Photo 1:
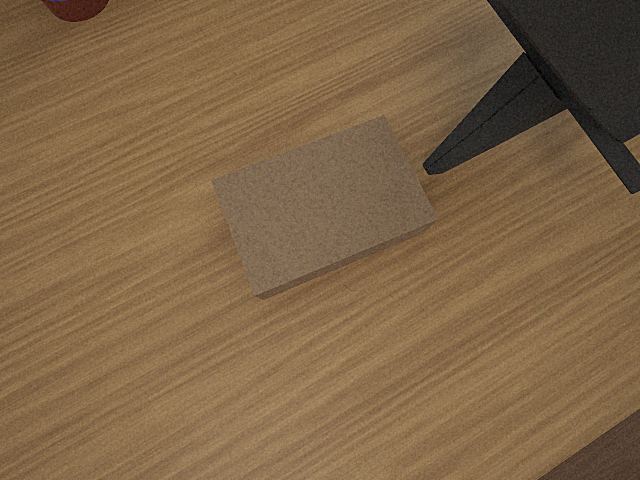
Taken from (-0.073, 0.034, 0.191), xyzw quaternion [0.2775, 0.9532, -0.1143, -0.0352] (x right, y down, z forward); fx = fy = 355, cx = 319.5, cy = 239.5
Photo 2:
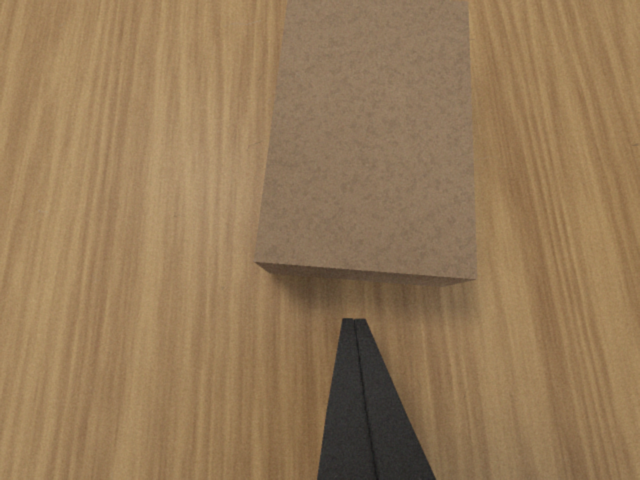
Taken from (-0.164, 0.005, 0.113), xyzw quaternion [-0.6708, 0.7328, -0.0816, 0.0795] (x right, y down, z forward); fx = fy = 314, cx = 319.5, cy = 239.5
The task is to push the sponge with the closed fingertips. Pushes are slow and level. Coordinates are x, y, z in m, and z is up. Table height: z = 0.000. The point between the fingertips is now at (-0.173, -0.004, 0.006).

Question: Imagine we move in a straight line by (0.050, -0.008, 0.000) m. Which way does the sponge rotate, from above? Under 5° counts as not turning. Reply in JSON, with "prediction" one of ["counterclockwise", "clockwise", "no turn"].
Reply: {"prediction": "no turn"}
